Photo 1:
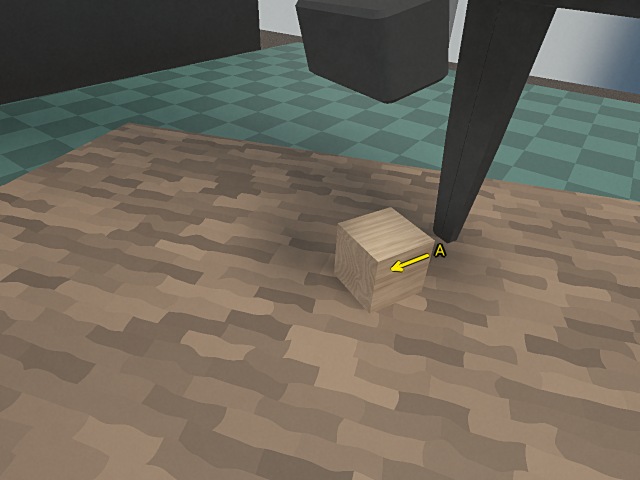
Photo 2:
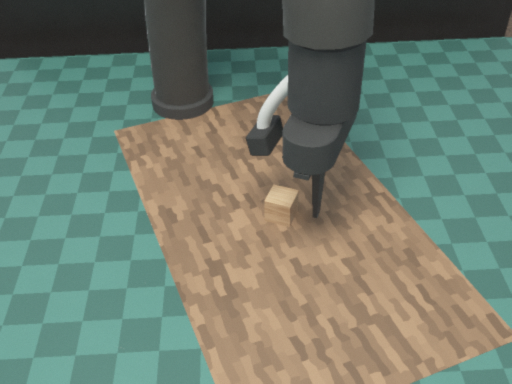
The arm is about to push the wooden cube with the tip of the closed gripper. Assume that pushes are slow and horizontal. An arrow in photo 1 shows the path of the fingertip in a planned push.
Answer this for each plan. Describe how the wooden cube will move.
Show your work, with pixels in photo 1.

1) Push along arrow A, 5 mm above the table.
Center of mass: [380, 258]
Path: [427, 255] to [392, 268]
The line of the push goes through the center of mass.
That leaves almost no lever to turn it.
Answer: It slides along with almost no turn.
